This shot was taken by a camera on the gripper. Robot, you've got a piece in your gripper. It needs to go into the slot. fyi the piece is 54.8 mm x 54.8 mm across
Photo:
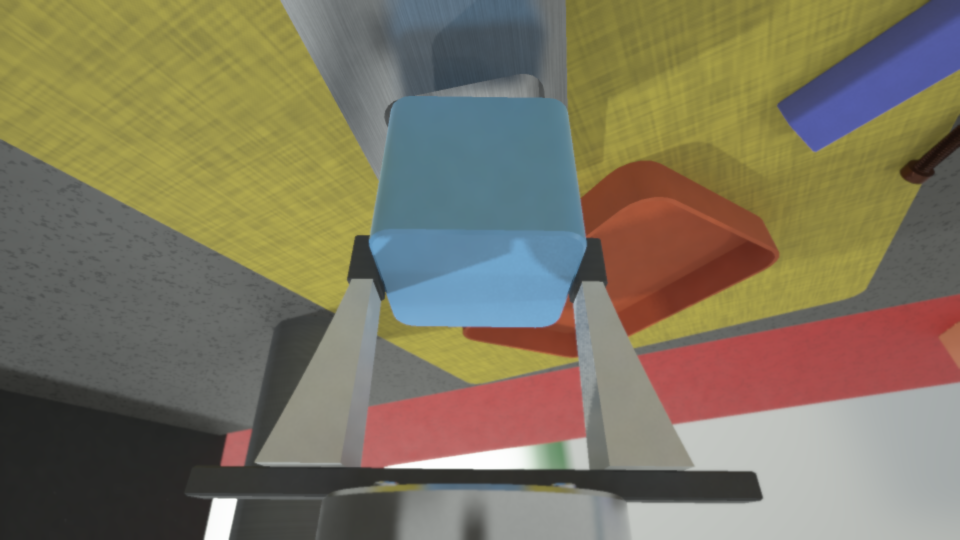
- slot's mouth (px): (474, 149)
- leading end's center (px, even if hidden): (478, 162)
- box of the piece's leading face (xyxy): [390, 96, 568, 211]
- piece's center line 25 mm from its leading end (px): (478, 218)
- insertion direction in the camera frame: [-0.07, -0.85, 0.53]
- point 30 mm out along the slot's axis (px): (479, 208)
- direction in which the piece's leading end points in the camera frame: [0.01, -0.85, 0.52]
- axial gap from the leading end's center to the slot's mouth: 19 mm
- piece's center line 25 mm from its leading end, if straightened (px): (484, 218)
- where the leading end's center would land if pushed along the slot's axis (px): (475, 125)

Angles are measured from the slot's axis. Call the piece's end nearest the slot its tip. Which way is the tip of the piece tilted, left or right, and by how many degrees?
Right, 5 degrees

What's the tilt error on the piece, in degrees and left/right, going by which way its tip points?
5° right

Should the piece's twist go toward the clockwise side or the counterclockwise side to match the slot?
counterclockwise

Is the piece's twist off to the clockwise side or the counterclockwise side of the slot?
clockwise

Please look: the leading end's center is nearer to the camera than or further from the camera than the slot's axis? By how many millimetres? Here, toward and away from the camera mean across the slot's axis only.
12 mm nearer

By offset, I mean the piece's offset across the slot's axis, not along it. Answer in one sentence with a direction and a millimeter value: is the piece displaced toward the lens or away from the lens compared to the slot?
It is displaced 12 mm toward the lens.

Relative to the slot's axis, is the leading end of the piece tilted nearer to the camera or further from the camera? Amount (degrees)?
0°

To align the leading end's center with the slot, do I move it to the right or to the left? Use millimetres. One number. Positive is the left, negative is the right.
1

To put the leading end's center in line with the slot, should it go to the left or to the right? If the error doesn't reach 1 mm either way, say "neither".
left
